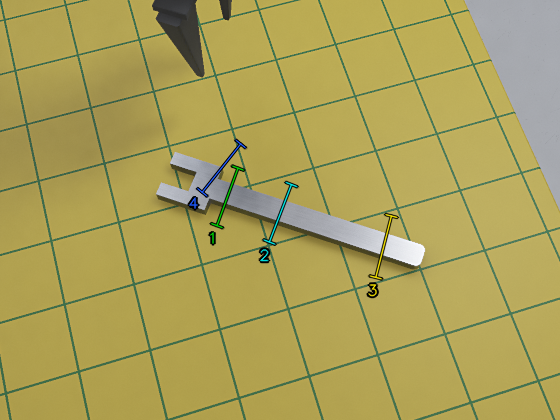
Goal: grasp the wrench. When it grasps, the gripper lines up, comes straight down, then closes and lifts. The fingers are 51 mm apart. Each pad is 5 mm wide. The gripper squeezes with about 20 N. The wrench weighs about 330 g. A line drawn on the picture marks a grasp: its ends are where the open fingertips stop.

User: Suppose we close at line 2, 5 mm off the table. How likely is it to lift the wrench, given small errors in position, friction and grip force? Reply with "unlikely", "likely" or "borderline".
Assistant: likely
